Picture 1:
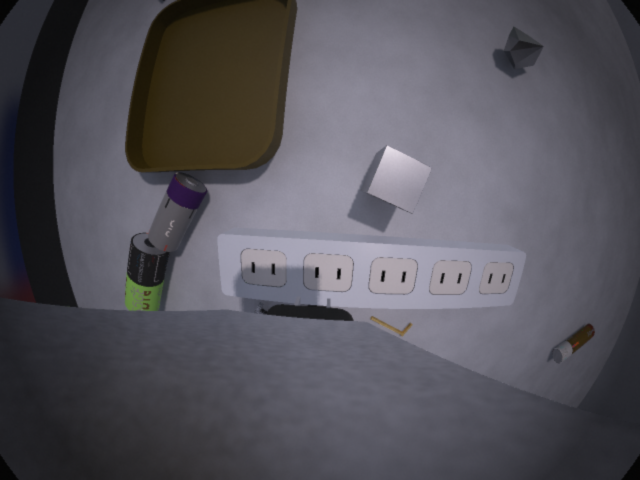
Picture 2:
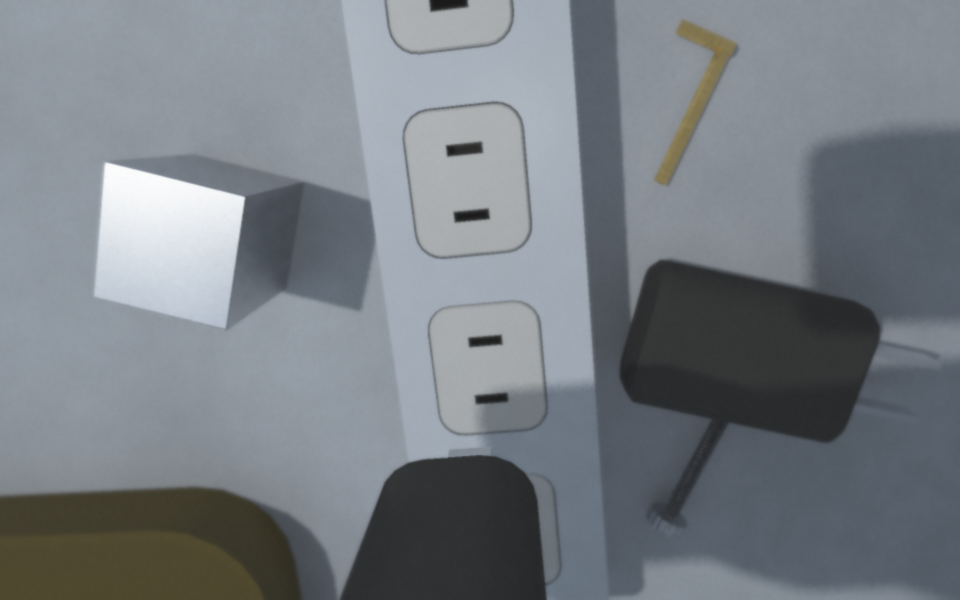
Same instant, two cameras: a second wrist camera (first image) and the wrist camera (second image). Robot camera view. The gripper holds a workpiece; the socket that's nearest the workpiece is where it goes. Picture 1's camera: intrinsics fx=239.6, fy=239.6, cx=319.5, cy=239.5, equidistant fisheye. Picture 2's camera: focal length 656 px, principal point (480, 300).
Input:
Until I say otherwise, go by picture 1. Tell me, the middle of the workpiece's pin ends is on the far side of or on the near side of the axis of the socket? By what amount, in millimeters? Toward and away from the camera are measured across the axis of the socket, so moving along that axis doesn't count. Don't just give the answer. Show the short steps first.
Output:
Picture 1: leading end at (313, 303), socket at (327, 273)
Picture 2: leading end at (475, 489), socket at (488, 370)
Let g be the gap along the axis, d the offset away from picture 1's camera, and s the offset to the right in picture 1
s ≈ -4.6 mm
In picture 1 it looks 13.6 mm out along the axis: 0.37 g + 0.93 d + 0.04 s = 13.6
In picture 2 it looks 18.2 mm out along the axis: 0.36 g - 0.1 d - 0.93 s = 18.2
Solving: g = 38.5 mm, d = -0.5 mm
Answer: Near side, 0.5 mm

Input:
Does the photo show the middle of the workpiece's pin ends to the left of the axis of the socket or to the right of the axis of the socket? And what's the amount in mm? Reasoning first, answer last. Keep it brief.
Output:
Leading end at (313, 303), socket at (327, 273)
Gap along the axis ≈ 38.9 mm
Pushed straight in, it lands at (320, 271)
Its miss has a component of 8.0 px left
Scale that way ≈ 1.74 px/mm
Offset = 8.0 / 1.74 = 4.6 mm
Answer: Left, 4.6 mm
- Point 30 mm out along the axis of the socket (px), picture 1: (325, 296)
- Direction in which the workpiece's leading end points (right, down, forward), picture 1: [0.06, -0.23, 0.97]
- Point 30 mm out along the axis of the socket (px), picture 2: (481, 435)
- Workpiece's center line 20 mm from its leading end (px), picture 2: (465, 574)
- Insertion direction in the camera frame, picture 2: [0.05, -0.25, 0.97]
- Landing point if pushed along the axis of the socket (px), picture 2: (486, 390)

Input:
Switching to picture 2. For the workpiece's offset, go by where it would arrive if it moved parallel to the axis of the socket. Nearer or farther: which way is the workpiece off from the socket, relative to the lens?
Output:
Farther

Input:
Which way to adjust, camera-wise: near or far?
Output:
Near.

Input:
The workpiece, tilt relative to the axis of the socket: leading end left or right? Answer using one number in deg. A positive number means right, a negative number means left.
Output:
0
